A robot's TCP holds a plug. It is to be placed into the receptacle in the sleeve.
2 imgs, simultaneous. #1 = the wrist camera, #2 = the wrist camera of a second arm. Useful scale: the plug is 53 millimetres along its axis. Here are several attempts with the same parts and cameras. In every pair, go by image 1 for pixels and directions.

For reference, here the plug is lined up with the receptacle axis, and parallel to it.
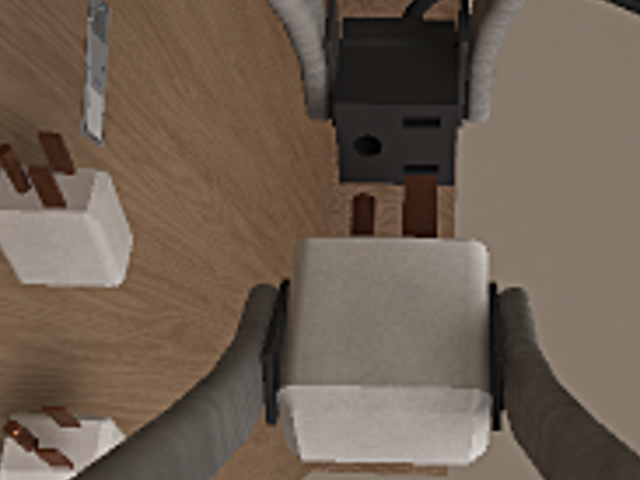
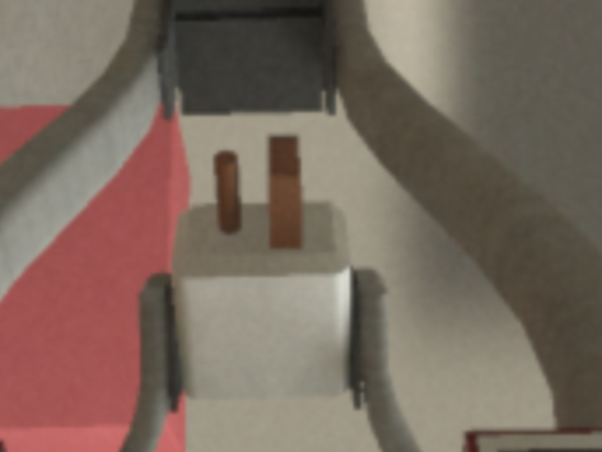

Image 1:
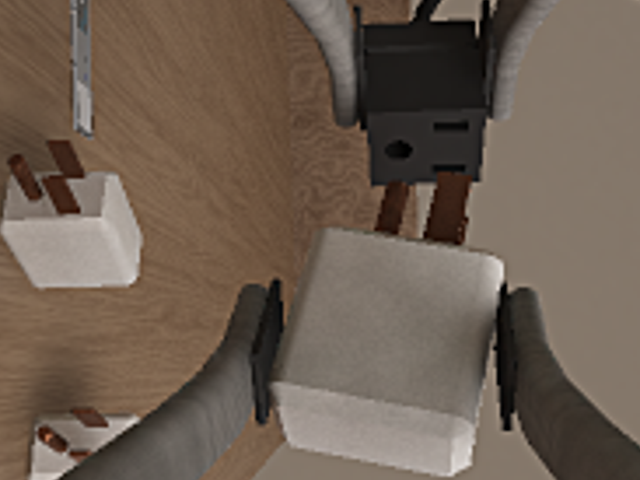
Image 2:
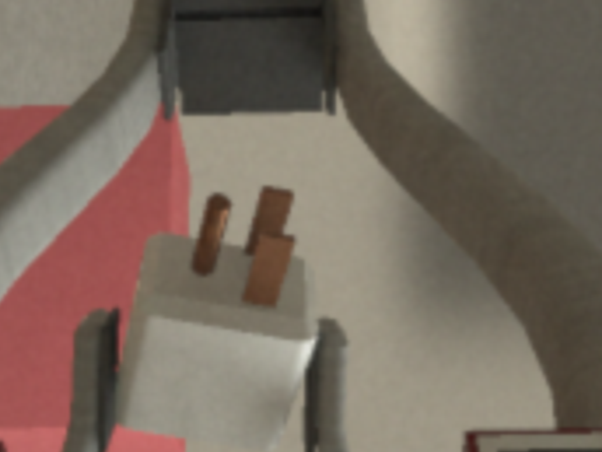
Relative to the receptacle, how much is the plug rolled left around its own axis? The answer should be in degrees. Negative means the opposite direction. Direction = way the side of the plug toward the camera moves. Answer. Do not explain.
0

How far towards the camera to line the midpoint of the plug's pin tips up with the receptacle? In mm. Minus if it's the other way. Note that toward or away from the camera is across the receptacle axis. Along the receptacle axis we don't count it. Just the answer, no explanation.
-9.6

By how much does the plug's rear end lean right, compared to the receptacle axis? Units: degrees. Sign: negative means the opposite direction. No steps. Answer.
-15
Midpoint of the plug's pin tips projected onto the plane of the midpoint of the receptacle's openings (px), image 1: (421, 116)
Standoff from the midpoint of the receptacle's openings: 20.1 mm

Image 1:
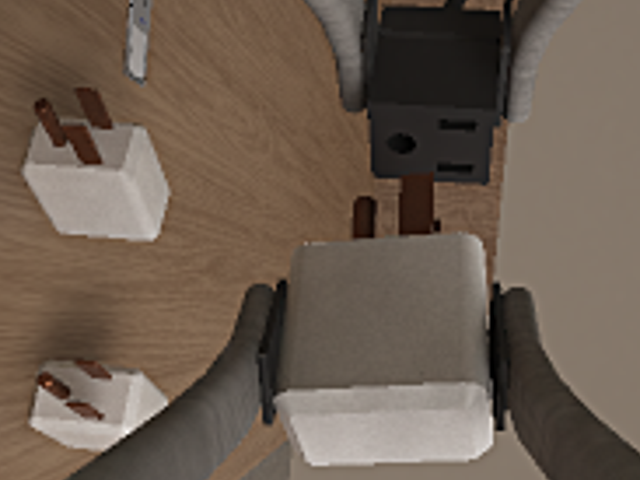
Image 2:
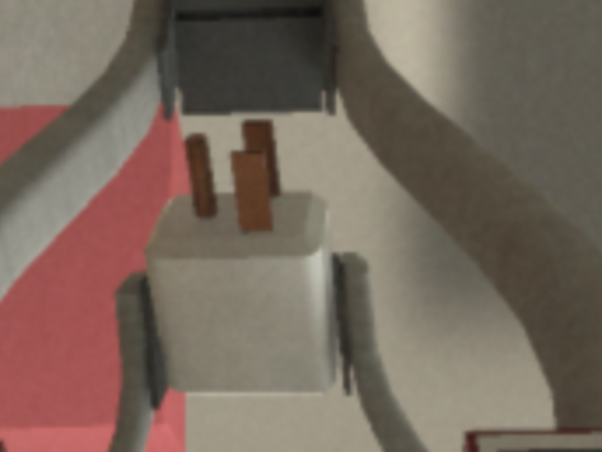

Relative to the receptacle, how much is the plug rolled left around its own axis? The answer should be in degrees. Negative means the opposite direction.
7

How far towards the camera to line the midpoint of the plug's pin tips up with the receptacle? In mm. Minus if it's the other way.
2.9

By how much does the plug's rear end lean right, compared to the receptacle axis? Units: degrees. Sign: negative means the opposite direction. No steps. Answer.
4
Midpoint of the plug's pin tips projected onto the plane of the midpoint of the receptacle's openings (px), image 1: (401, 151)
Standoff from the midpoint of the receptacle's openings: 12.5 mm

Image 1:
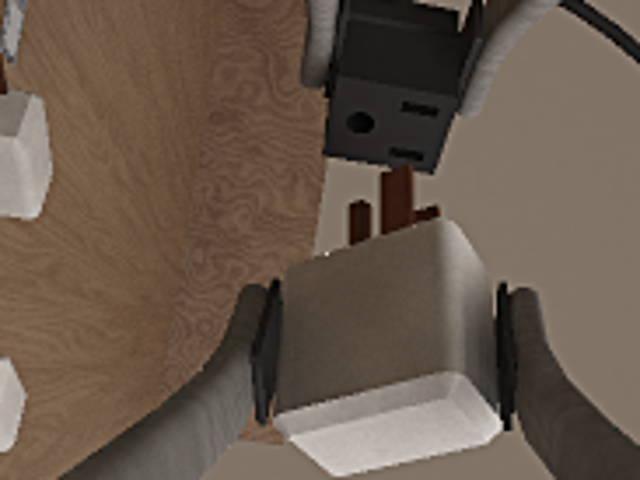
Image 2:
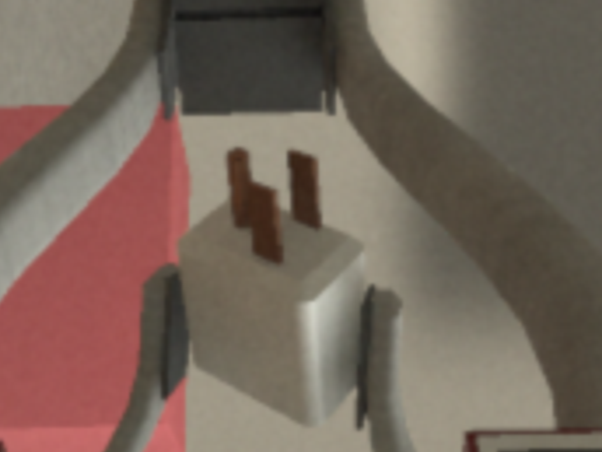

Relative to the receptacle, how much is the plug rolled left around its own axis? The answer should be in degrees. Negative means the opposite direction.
37

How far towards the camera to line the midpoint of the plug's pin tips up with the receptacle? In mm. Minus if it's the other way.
1.6

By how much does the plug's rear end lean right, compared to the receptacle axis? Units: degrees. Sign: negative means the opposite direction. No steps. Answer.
3
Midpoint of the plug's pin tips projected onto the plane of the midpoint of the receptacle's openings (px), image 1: (390, 134)
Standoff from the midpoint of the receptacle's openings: 17.7 mm
